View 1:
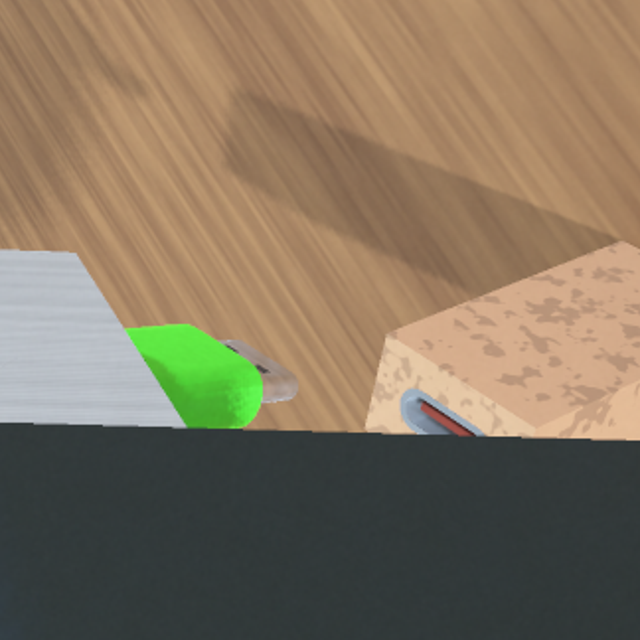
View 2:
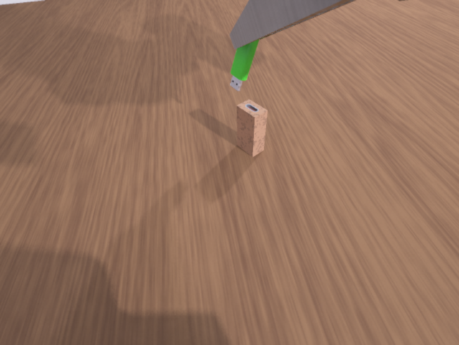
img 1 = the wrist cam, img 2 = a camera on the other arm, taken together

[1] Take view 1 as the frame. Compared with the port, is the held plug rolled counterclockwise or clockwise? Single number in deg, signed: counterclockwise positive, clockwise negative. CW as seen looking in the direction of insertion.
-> -0.6

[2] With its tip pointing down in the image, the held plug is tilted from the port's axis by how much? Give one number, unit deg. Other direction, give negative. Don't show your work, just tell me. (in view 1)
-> 7.7

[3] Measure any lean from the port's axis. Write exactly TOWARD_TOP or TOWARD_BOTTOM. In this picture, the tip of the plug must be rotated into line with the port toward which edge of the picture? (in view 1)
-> TOWARD_TOP

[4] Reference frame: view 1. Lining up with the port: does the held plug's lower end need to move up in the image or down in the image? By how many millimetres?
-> Down, 11 mm

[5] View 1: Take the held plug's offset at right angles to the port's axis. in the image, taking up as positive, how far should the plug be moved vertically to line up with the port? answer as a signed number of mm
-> -11 mm

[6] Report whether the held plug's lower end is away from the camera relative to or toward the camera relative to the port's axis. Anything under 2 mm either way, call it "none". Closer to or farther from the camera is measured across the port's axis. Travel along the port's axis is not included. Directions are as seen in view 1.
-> Away

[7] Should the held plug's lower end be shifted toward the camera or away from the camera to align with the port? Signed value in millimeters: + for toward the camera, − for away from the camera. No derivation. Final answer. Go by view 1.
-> 10

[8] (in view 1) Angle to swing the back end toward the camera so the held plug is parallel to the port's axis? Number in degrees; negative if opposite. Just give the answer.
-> -16.8

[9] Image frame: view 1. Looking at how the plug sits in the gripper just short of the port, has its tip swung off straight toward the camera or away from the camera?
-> Its tip has swung 16.8° away from the camera.
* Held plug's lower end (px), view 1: (263, 368)
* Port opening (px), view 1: (444, 428)
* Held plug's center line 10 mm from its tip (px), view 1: (190, 377)
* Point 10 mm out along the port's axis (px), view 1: (357, 467)
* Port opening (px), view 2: (251, 107)
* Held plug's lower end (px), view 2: (234, 88)
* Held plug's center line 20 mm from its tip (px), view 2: (245, 53)
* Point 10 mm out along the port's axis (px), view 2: (252, 92)
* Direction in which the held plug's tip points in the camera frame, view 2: [-0.25, 0.71, 0.65]
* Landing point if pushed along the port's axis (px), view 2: (235, 97)
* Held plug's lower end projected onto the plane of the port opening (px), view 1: (317, 347)
